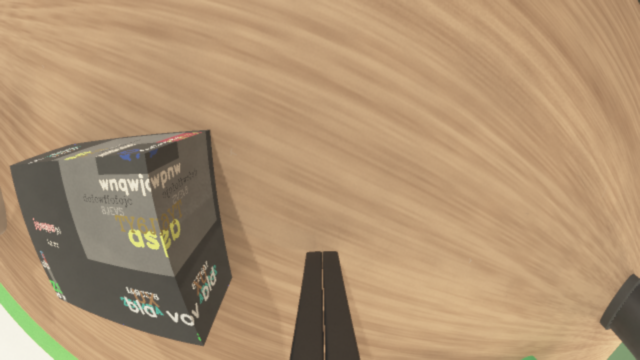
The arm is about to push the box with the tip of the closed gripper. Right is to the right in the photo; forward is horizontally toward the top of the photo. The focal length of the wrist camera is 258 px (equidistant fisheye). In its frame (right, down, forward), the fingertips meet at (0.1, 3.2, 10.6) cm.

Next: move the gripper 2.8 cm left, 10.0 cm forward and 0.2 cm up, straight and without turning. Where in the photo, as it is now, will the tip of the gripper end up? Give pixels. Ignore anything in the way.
(244, 4)

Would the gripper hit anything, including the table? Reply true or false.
false

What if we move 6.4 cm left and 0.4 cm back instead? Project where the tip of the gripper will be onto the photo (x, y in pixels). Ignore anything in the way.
(187, 258)
